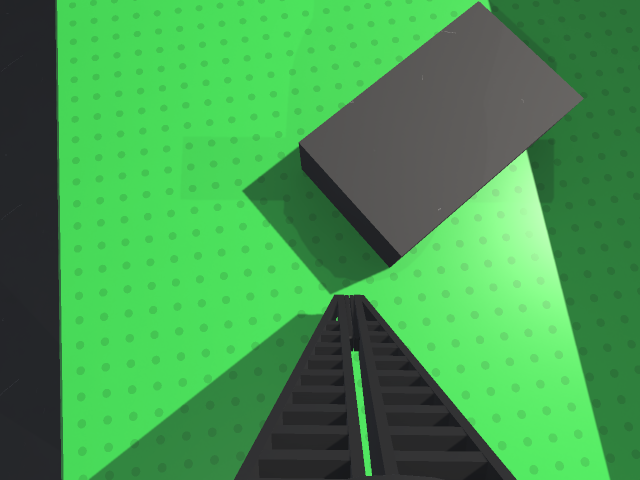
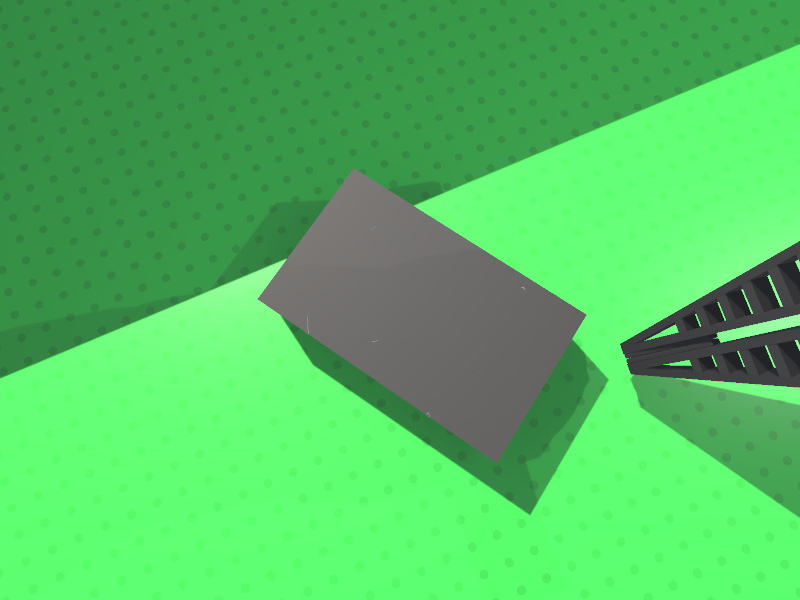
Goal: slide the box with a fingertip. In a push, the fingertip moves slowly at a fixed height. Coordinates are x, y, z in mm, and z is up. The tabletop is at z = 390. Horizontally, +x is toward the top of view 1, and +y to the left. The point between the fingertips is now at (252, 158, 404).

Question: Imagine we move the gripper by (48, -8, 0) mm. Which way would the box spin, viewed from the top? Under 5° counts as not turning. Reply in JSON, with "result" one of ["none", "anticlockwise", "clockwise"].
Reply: {"result": "clockwise"}
